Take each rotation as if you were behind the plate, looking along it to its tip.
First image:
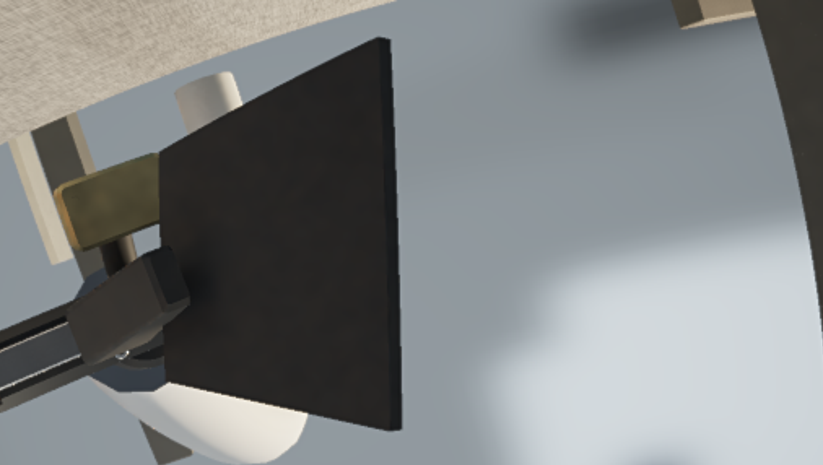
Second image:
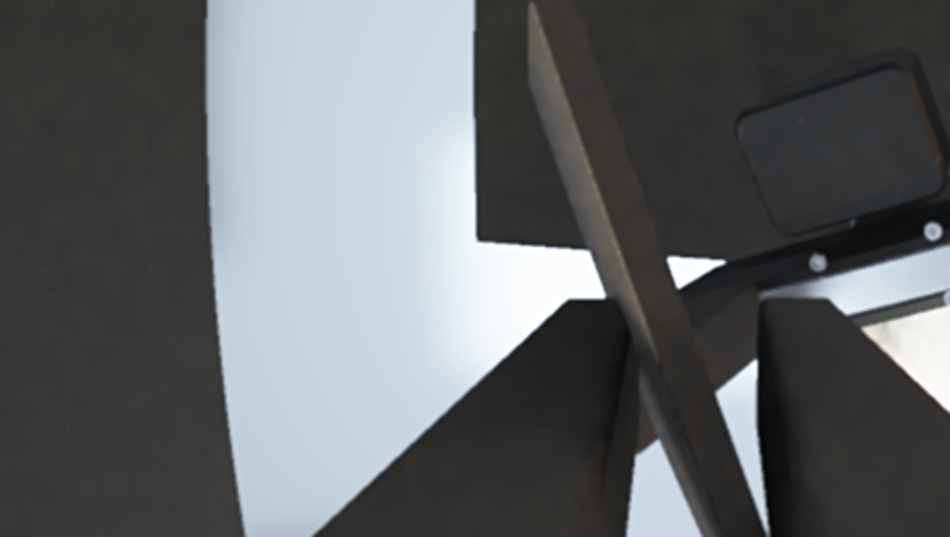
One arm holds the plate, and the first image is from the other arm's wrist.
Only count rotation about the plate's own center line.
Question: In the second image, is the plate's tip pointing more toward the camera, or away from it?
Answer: away
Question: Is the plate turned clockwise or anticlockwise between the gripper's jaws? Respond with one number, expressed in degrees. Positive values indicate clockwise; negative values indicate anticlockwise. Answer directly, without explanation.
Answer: -19
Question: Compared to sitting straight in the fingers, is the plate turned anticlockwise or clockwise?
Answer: anticlockwise
